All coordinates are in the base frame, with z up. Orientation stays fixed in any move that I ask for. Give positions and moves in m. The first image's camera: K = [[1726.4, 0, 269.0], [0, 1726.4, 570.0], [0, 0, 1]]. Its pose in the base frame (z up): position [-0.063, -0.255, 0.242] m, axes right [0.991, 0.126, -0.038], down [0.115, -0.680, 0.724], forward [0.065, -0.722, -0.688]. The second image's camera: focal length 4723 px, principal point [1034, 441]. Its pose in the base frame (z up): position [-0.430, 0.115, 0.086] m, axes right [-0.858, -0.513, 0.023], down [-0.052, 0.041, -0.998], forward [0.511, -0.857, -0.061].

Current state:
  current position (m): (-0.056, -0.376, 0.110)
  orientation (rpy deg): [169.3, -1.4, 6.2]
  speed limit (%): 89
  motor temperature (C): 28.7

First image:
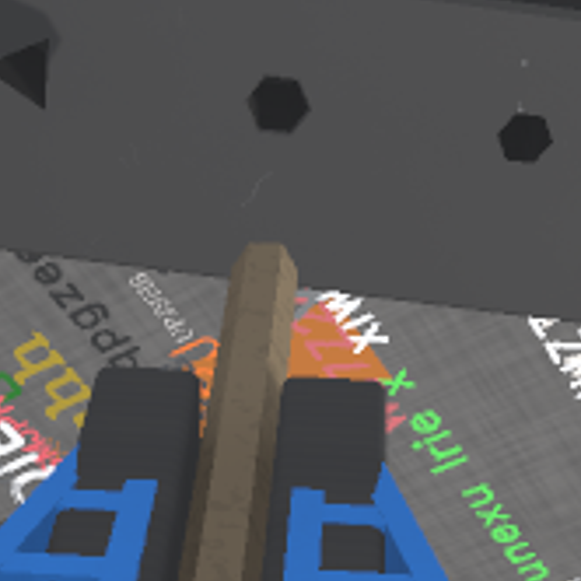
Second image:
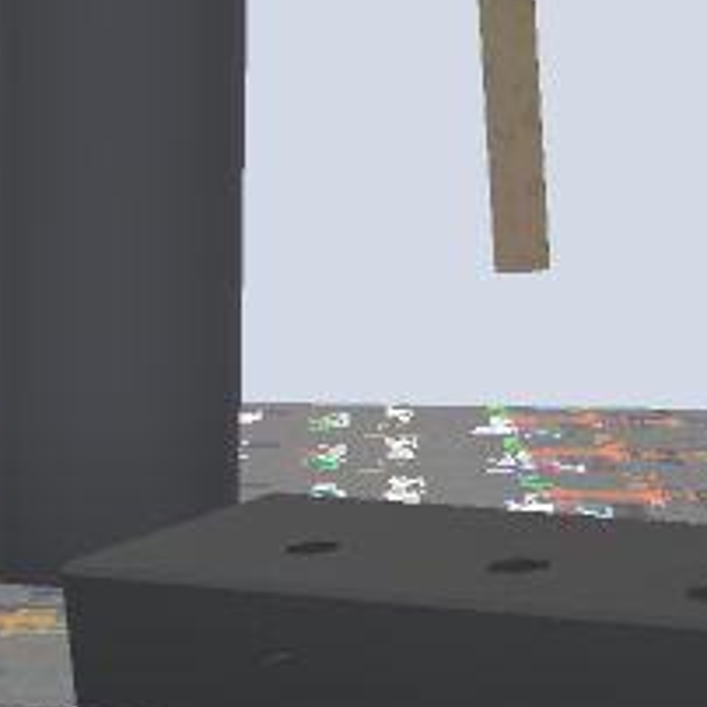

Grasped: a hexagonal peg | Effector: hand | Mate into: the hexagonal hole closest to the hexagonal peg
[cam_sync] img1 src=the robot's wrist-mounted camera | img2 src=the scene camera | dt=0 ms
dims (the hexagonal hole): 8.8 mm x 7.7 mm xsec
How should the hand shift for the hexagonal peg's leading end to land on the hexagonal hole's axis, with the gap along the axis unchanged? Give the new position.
(-0.056, -0.370, 0.109)
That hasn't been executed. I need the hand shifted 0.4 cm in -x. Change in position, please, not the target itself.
(-0.004, 0.000, 0.000)
